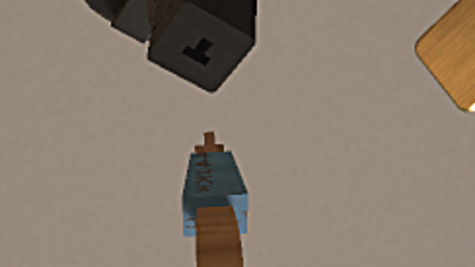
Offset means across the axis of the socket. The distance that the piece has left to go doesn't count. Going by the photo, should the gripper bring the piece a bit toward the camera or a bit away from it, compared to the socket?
A bit away from the camera, 1.2 mm.
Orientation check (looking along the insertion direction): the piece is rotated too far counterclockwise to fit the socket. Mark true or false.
True
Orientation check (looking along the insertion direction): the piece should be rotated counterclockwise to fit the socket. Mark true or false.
False
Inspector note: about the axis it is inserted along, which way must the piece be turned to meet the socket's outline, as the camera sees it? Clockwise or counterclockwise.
clockwise
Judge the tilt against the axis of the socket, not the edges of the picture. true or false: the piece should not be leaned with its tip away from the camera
false
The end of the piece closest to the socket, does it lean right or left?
It leans left.
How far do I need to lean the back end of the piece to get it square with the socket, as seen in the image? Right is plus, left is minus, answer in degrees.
-7°
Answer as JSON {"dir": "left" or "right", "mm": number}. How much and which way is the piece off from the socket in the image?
{"dir": "right", "mm": 3.3}
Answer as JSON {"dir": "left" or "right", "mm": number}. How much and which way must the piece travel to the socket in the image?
{"dir": "left", "mm": 3.3}
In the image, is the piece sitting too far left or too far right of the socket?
Right
